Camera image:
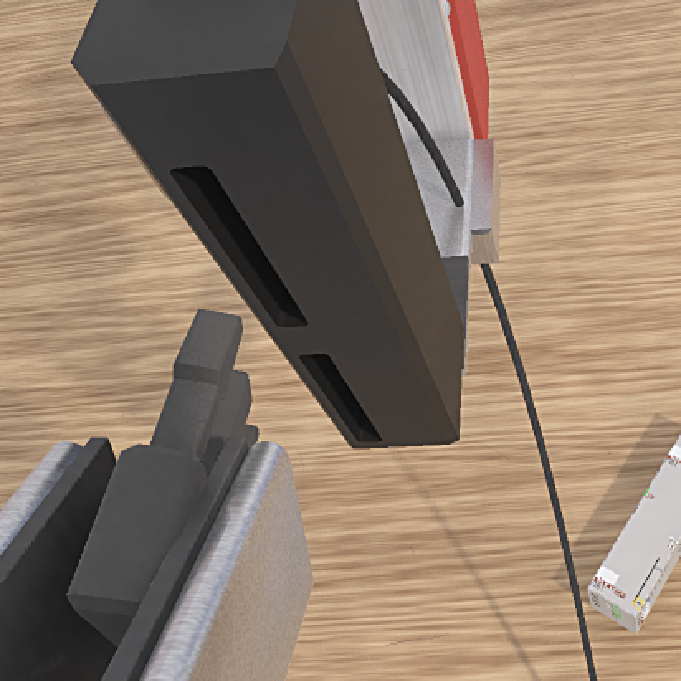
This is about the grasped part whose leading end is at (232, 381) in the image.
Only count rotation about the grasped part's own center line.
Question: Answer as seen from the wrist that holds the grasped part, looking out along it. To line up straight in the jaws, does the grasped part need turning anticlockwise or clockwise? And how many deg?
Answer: 13° anticlockwise

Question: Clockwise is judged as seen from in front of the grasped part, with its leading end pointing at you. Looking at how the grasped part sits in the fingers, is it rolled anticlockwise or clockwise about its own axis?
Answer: Anticlockwise

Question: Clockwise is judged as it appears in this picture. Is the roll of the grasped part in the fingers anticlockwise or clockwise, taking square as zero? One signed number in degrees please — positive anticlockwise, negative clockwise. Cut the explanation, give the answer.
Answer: -13

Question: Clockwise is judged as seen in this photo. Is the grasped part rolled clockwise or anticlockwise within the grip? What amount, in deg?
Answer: 13° clockwise
